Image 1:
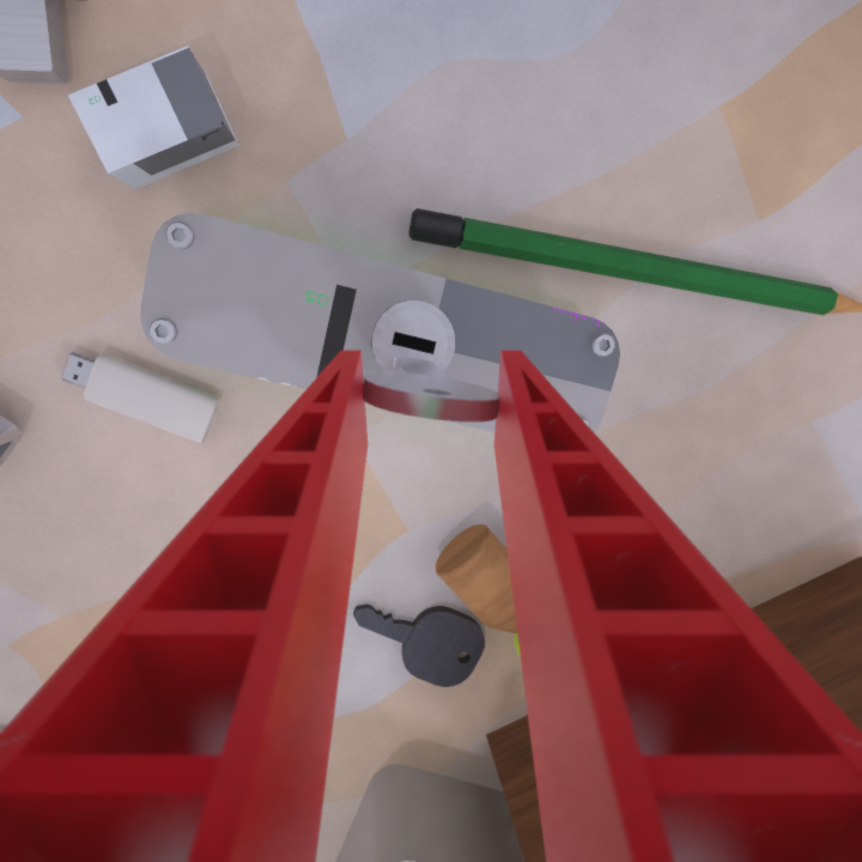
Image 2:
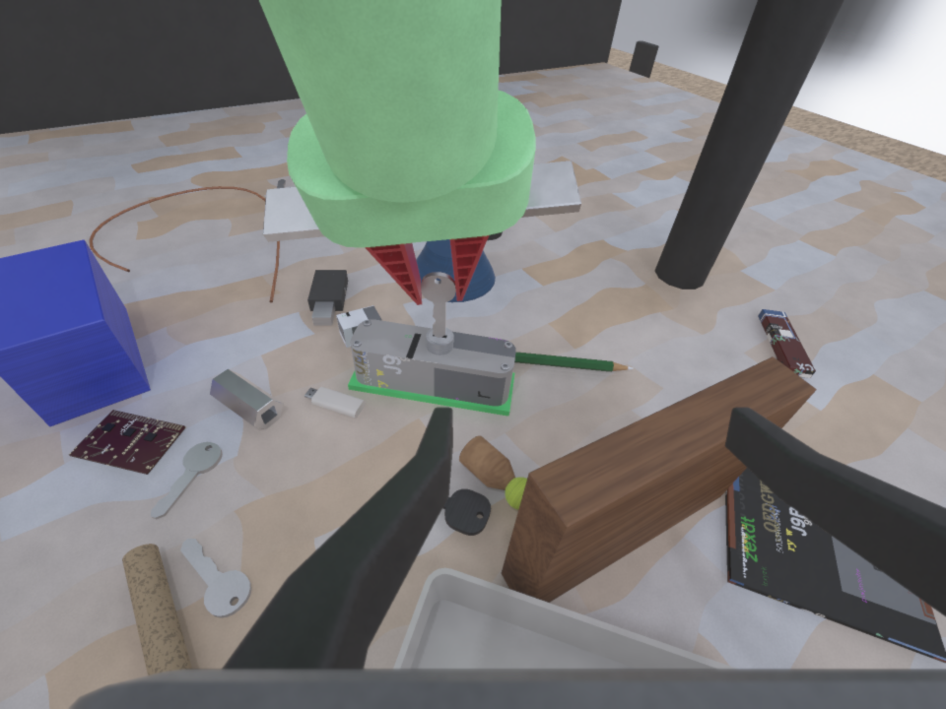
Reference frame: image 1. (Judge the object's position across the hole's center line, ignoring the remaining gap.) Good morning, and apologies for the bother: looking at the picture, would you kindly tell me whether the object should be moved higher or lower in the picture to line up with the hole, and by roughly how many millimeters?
Higher, by 4 mm

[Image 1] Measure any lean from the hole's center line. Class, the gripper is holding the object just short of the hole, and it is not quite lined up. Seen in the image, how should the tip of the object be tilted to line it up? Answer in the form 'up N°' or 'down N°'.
down 3°

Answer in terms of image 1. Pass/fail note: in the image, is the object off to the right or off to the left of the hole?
Off to the left

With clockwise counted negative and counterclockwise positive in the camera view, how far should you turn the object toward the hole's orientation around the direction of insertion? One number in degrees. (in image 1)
-6°

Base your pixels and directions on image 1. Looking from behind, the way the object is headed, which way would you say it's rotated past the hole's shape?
Counterclockwise.

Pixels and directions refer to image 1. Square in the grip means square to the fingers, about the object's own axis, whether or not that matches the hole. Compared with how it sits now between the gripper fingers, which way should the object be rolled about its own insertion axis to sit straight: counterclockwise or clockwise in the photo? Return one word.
counterclockwise
